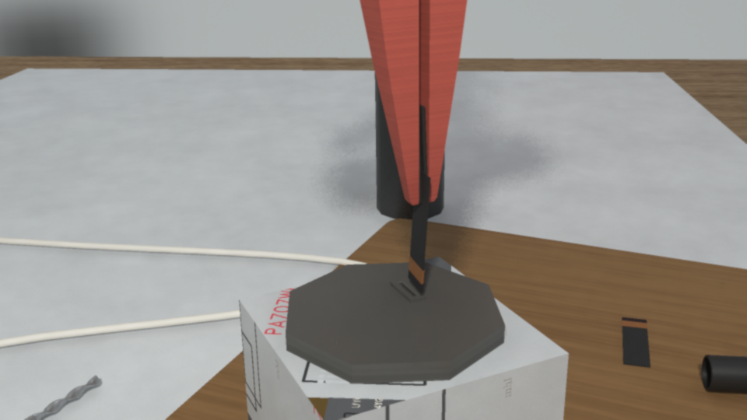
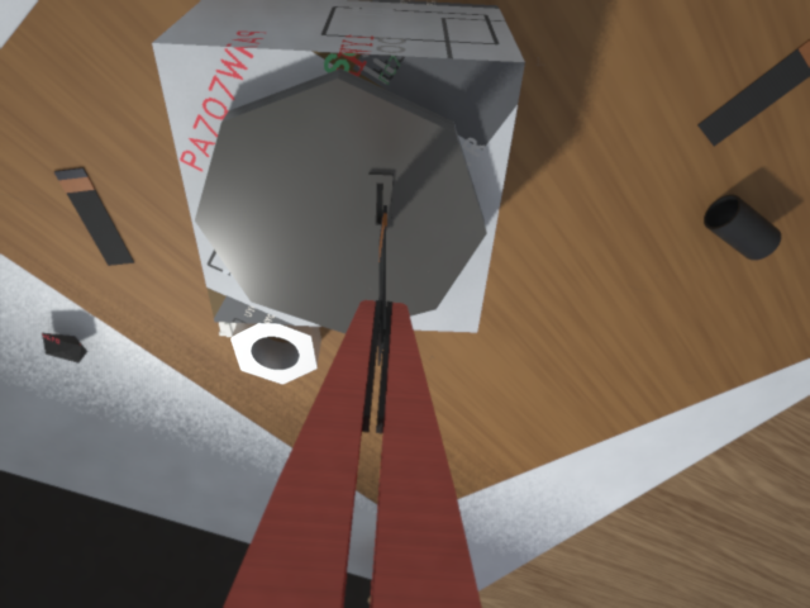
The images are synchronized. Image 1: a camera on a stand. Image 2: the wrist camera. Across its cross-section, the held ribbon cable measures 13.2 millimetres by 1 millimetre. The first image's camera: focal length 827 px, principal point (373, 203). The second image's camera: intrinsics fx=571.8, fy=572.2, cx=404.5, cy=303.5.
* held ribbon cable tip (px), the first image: (415, 285)
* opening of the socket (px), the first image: (407, 288)
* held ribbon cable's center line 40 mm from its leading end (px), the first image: (421, 195)
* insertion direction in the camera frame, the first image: [0.01, 0.94, 0.35]
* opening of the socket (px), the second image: (379, 204)
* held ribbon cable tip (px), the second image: (382, 223)
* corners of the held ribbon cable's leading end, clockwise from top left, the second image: (383, 205), (387, 205), (382, 241), (379, 240)
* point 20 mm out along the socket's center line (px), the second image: (376, 242)
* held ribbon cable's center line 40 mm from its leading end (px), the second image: (381, 319)
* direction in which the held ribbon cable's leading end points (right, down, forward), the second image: [-0.02, -0.69, 0.72]
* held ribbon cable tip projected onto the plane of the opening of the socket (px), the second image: (383, 217)
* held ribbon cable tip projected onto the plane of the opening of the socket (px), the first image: (415, 292)

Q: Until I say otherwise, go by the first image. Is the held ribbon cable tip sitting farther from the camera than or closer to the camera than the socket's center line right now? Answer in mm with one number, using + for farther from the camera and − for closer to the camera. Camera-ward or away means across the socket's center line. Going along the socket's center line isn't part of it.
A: -3.4

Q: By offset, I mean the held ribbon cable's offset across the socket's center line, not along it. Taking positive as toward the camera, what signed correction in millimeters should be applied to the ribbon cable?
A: -3.4 mm

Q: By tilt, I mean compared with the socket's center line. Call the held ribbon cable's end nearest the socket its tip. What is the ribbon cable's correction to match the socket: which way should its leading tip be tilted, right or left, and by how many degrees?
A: Right, 3 degrees

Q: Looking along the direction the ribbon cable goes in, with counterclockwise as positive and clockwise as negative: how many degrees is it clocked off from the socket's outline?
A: -5°

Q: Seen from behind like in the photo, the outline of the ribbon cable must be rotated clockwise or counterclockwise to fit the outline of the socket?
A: counterclockwise

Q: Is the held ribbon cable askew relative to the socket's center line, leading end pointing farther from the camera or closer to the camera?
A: farther

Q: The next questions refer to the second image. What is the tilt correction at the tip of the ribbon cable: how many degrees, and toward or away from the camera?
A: 4° away from the camera

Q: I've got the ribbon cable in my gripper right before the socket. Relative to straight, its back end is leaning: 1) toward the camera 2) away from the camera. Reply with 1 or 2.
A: 2
